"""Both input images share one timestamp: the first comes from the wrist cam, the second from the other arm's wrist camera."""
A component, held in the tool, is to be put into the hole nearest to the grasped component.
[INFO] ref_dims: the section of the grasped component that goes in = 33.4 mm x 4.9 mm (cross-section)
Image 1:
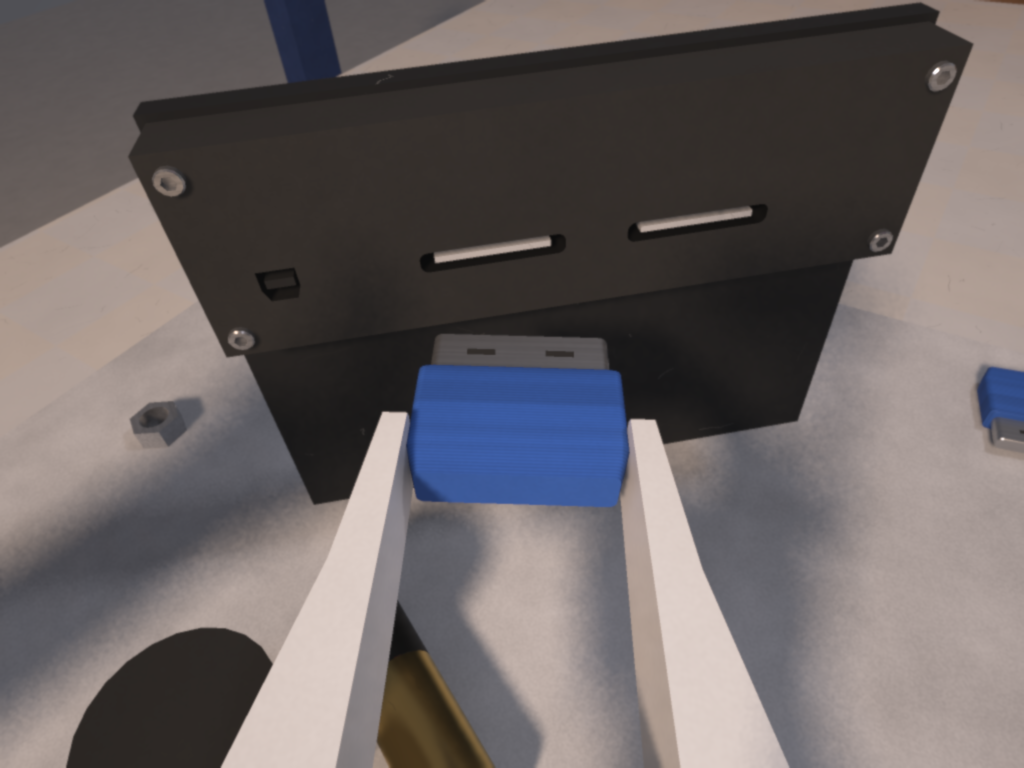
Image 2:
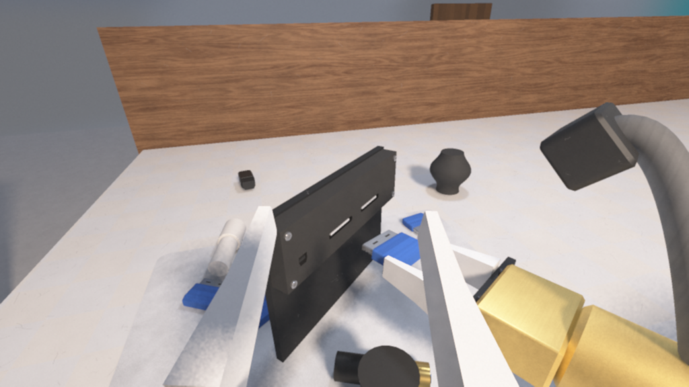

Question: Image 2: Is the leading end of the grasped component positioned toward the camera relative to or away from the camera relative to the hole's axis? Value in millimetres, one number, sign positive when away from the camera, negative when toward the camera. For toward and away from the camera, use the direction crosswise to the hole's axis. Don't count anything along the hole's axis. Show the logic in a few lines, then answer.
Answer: Image 2: leading end at (376, 239), hole at (341, 227)
Image 1: leading end at (520, 344), hole at (493, 253)
Let g be the gap along the axis, d the offset away from image 2's camera, and s the offset downward in image 2
s ≈ 0.2 mm
In image 2 it looks 28.2 mm out along the axis: 0.88 g + 0.47 d = 28.2
In image 1 it looks 0.5 mm across the axis (right is positive): 0.69 d - 0.72 s = 0.5
Solving: g = 31.5 mm, d = 0.9 mm
=> 0.9
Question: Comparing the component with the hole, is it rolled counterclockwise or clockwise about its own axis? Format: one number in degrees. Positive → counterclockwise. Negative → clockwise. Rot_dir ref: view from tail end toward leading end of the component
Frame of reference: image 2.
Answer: -4
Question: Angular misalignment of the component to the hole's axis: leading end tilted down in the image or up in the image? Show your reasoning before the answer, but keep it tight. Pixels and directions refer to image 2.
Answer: Leading end at (376, 239)
30 mm back along its center line: (409, 256)
If it were straight, that would be at (413, 251)
The difference has a component of 5.8 px down in the image
At about 1.41 px/mm, that's 5.8 / 1.41 = 4.1 mm
Its tail end leans asin(4.1 / 30) = 8° that way, so its leading end points up in the image
=> Up
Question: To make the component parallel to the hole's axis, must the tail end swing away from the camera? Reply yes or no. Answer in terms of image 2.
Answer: Yes
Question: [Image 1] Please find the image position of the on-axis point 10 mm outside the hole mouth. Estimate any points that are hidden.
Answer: (500, 278)
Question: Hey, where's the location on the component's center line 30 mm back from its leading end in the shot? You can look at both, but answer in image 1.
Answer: (517, 468)
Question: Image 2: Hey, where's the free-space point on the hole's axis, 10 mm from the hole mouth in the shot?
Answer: (351, 230)
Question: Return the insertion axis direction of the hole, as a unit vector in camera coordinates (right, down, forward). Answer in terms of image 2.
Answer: [-0.84, -0.23, 0.49]
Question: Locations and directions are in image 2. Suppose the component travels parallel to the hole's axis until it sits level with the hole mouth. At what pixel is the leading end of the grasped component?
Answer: (341, 227)
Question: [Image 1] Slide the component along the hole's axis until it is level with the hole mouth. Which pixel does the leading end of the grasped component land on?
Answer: (496, 255)
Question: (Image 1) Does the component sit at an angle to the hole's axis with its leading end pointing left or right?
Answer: Right
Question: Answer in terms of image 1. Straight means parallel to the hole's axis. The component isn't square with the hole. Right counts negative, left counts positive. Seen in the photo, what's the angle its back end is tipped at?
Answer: 11°
